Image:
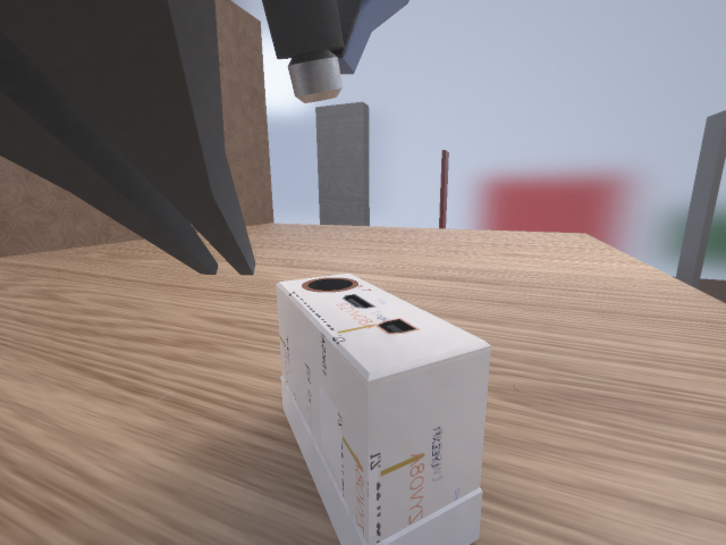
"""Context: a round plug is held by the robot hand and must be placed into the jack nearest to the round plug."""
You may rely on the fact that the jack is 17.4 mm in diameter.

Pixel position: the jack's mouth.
[330, 284]
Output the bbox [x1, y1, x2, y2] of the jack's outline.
[307, 278, 352, 290]
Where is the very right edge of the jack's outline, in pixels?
[352, 283]
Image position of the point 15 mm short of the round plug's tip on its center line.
[309, 49]
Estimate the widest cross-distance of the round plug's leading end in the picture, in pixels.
34
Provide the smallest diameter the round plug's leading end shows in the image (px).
2
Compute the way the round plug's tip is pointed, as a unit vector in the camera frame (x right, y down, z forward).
[0.16, 0.85, 0.50]
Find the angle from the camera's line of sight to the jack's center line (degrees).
75
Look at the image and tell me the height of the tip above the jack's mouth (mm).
66.4
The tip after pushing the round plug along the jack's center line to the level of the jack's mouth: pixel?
[326, 283]
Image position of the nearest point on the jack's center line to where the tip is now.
[324, 99]
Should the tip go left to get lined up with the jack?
no
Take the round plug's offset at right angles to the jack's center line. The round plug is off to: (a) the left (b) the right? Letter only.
a
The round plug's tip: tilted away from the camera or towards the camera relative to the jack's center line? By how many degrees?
17° away
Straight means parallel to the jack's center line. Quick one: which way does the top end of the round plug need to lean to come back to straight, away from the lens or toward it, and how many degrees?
Away from the lens, 17°
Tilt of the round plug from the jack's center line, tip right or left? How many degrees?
11° right
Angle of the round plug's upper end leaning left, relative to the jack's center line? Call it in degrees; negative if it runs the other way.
11
